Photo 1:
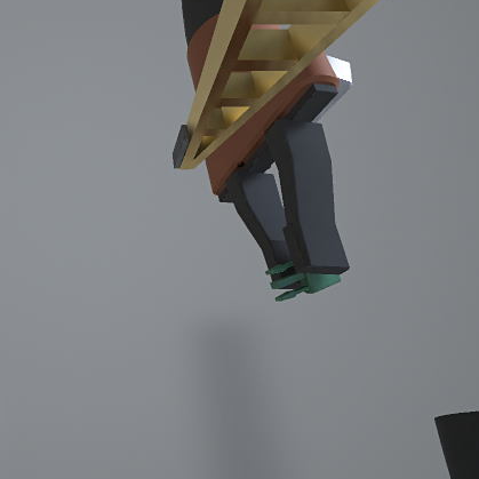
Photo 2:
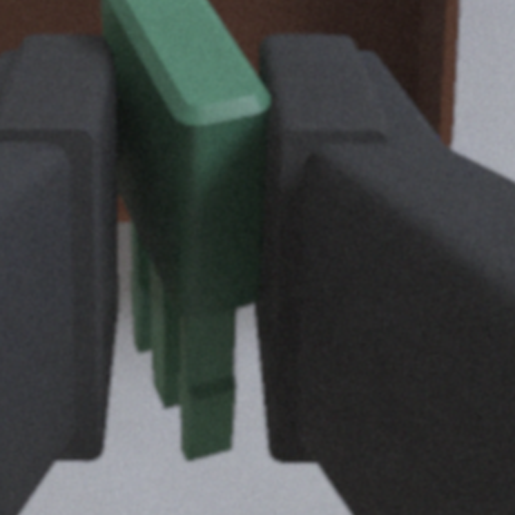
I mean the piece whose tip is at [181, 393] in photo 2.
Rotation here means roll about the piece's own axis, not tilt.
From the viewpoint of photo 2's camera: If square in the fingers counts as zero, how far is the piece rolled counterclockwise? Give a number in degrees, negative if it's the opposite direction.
+20
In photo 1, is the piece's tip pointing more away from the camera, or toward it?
Toward
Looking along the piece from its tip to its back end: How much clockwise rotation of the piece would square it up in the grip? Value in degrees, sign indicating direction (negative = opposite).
-20
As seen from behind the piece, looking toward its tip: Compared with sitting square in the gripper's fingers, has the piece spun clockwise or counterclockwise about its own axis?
Counterclockwise
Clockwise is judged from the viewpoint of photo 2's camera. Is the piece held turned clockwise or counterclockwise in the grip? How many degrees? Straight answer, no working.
20 deg counterclockwise
